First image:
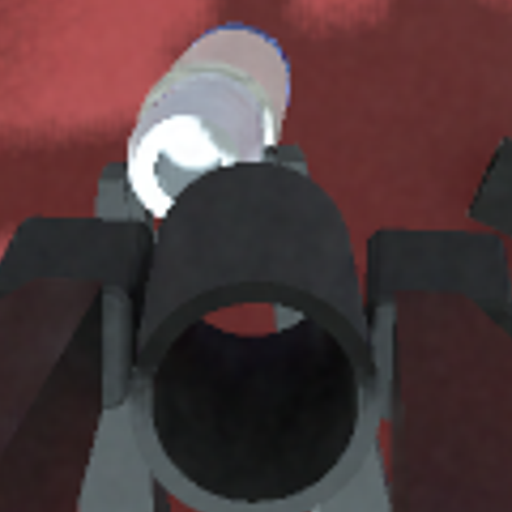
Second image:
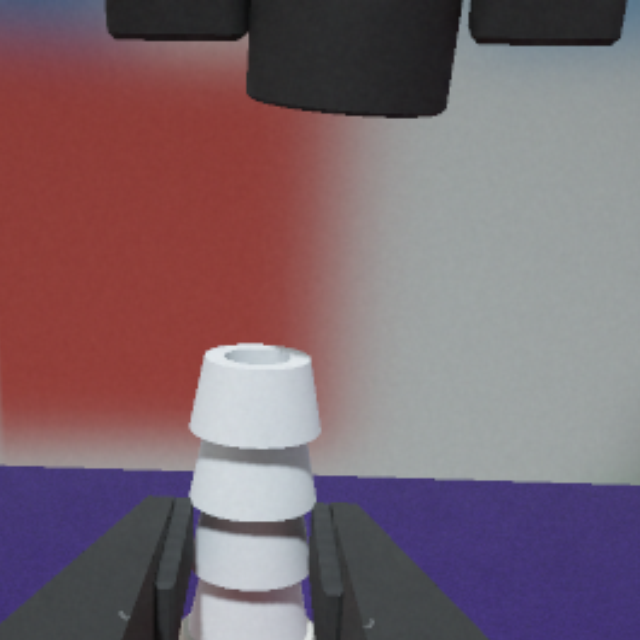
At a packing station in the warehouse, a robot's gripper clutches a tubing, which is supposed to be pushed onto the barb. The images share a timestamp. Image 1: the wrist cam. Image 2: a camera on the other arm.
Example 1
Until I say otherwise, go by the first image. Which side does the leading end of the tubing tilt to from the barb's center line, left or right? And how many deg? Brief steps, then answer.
Leading end at [252, 256]
30 mm back along its center line: [255, 387]
If it were straight, that would be at [234, 344]
The difference has a component of 20.5 px right
At about 15.83 px/mm, that's 20.5 / 15.83 = 1.3 mm
Its tail end leans asin(1.3 / 30) = 2° that way, so its leading end points left
Answer: left, 2 degrees
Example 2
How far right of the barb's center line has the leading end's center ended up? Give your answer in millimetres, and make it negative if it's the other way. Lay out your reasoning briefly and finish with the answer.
Leading end at [252, 256], barb at [188, 169]
Gap along the axis ≈ 21.1 mm
Pushed straight on, it lands at [261, 213]
Its miss has a component of 73.4 px right
Scale that way ≈ 11.13 px/mm
Offset = 73.4 / 11.13 = 6.6 mm
Answer: 6.6
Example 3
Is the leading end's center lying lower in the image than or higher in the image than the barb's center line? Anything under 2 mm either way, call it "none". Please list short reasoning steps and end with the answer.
Leading end at [252, 256], barb at [188, 169]
Gap along the axis ≈ 21.1 mm
Pushed straight on, it lands at [261, 213]
Its miss has a component of 43.5 px down in the image
Scale that way ≈ 11.06 px/mm
Offset = 43.5 / 11.06 = 3.9 mm
Answer: lower
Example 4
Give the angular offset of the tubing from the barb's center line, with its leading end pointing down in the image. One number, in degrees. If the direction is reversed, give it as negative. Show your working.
Leading end at [252, 256]
30 mm back along its center line: [255, 387]
If it were straight, that would be at [234, 344]
The difference has a component of 43.7 px down in the image
At about 15.67 px/mm, that's 43.7 / 15.67 = 2.8 mm
Its tail end leans asin(2.8 / 30) = 5° that way, so its leading end points up in the image
Answer: -5
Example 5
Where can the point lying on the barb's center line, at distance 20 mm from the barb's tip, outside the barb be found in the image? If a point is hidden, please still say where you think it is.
[170, 205]
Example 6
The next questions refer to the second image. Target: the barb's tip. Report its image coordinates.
[257, 356]
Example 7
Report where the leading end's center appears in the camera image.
[345, 103]
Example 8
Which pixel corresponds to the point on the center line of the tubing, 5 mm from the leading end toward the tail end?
[353, 30]
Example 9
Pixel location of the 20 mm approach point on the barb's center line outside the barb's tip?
[266, 114]
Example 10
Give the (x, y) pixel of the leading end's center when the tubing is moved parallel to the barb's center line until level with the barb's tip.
[327, 371]
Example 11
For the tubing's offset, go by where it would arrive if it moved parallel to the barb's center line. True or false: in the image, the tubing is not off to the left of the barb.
True
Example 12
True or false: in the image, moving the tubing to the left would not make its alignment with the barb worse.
True
